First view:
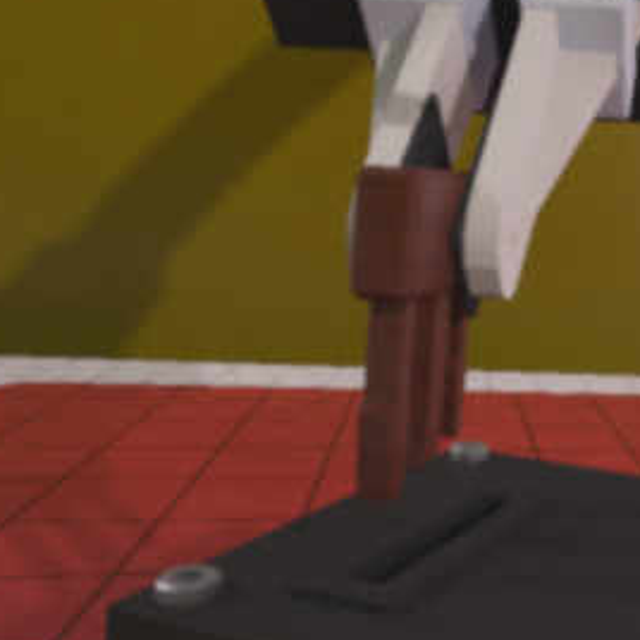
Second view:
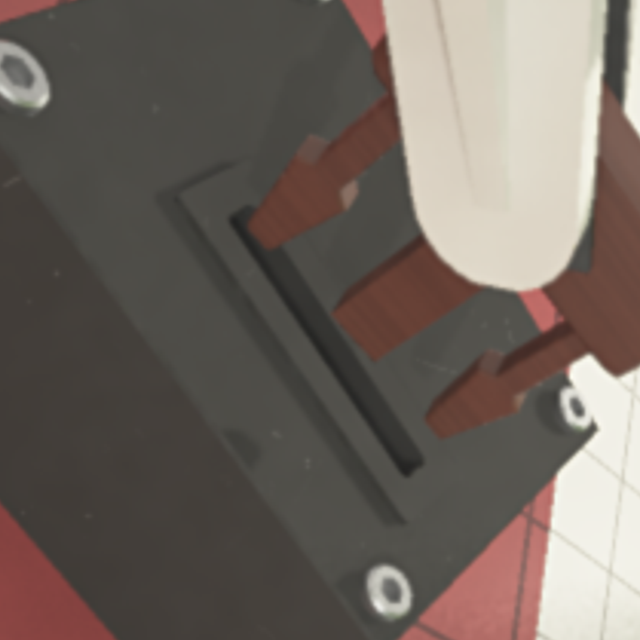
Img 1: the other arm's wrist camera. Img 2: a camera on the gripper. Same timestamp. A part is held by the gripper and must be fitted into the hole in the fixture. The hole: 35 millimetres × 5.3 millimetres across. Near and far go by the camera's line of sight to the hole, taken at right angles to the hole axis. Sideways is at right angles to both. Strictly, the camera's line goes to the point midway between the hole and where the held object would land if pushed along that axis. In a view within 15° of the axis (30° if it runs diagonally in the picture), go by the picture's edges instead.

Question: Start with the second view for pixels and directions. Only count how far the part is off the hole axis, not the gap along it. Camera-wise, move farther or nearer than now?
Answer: Farther

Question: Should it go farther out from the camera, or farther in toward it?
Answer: Farther out from the camera, 4.4 mm.

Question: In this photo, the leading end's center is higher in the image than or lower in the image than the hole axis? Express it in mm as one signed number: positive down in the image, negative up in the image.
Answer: 0.1

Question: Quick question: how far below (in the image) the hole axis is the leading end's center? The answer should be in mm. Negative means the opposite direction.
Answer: 0.1

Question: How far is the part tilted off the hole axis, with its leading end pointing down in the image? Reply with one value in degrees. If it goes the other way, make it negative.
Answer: -1

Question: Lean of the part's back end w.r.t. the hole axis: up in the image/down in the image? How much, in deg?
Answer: 1° down

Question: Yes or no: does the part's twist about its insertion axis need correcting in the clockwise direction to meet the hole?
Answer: Yes

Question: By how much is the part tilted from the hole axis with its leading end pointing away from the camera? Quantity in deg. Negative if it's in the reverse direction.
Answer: -2

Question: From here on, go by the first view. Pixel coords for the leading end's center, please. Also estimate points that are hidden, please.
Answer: (414, 461)

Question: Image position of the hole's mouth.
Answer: (439, 532)

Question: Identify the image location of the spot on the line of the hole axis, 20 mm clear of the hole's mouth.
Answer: (448, 384)

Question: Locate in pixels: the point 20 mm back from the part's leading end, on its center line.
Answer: (425, 314)

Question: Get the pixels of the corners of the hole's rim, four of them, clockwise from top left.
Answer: (340, 577), (484, 492), (516, 498), (380, 585)

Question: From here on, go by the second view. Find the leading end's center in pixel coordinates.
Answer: (357, 328)

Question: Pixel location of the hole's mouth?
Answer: (331, 346)

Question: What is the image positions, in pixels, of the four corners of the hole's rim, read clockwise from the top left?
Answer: (224, 216), (252, 202), (427, 461), (405, 480)

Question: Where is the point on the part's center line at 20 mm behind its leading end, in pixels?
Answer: (479, 241)

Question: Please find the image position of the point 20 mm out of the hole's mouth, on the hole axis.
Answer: (438, 266)

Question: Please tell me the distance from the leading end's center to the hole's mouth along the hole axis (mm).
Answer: 9.0

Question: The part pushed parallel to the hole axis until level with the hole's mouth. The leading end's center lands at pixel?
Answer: (311, 362)

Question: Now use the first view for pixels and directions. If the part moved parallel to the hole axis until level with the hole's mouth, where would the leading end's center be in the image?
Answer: (410, 527)

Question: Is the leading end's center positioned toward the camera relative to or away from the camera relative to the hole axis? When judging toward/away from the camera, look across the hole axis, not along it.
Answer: Away

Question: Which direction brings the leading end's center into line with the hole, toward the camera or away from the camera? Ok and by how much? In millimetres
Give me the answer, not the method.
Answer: 2.1 mm toward

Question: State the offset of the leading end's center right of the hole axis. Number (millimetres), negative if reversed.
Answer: -3.9
